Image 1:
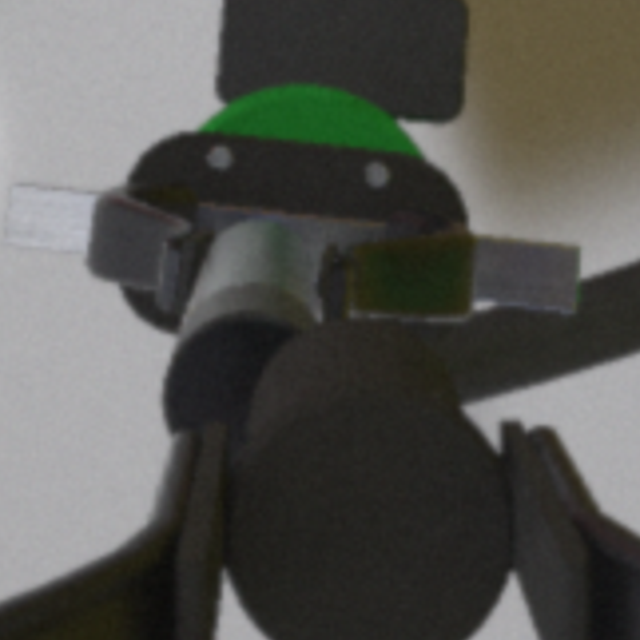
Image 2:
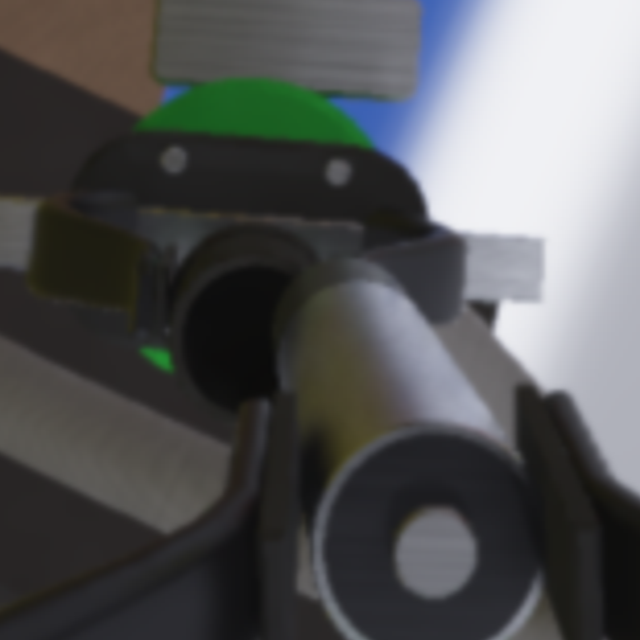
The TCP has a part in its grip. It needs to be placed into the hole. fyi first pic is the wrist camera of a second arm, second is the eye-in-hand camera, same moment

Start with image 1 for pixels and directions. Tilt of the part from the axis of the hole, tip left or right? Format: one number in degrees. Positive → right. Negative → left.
1

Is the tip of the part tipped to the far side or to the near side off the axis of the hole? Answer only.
Near side

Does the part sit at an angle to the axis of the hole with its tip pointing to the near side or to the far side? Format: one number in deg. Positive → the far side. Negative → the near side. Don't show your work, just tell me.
-3

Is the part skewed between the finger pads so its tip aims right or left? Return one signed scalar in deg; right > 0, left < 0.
5

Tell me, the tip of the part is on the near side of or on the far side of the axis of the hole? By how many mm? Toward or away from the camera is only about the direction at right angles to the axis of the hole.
2 mm to the near side
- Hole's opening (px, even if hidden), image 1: (355,420)
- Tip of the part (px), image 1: (247,398)
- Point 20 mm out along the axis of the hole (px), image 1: (347,357)
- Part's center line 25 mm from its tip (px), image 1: (252,338)
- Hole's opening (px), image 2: (254,339)
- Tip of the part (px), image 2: (343,328)
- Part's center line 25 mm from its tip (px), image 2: (367,386)
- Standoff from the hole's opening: 1 mm
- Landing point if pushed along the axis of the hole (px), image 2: (343,327)
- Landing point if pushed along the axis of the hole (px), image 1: (247,400)

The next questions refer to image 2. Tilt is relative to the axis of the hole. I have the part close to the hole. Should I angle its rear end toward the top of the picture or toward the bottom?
Top

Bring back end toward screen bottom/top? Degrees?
Toward screen top, 3°
